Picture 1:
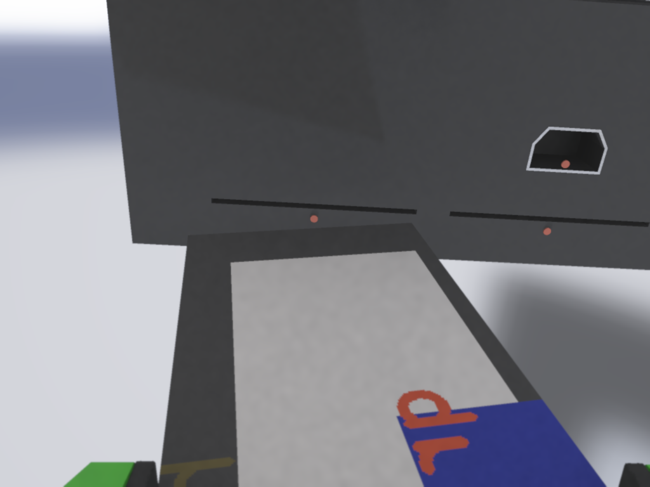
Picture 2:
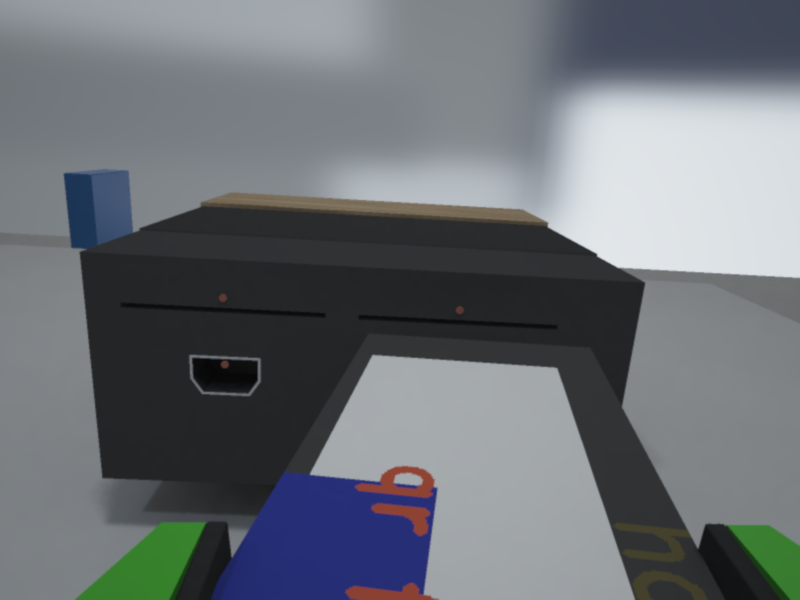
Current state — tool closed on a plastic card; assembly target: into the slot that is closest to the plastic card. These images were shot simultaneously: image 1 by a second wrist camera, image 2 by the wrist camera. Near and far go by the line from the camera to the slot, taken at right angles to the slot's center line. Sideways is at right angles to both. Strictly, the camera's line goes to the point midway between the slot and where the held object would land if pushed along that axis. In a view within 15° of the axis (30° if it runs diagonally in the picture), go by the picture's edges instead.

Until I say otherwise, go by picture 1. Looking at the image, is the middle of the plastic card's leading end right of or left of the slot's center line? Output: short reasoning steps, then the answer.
Tip at (303, 230), slot at (314, 206)
Gap along the axis ≈ 14.9 mm
Pushed straight in, it lands at (305, 205)
Its miss has a component of 9.8 px left
Scale that way ≈ 3.77 px/mm
Offset = 9.8 / 3.77 = 2.6 mm
=> Left
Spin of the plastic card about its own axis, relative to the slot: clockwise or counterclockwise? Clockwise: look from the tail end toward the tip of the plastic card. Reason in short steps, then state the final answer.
Across its tip, its midline runs from (194, 236) to (405, 224)
Matched to the slot, that would run from (194, 231) to (405, 228)
So it's rolled about 2° counterclockwise
=> Counterclockwise
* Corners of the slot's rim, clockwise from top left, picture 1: (214, 198), (413, 209), (412, 214), (215, 203)
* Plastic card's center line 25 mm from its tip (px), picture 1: (320, 283)
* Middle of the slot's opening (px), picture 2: (458, 322)
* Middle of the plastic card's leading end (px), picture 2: (476, 341)
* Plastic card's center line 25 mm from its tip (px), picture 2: (475, 383)
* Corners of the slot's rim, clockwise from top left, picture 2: (362, 314), (554, 324), (553, 329), (361, 319)
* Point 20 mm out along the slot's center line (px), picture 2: (468, 348)
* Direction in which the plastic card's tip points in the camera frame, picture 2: [0.14, -0.27, 0.95]
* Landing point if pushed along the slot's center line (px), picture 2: (468, 322)
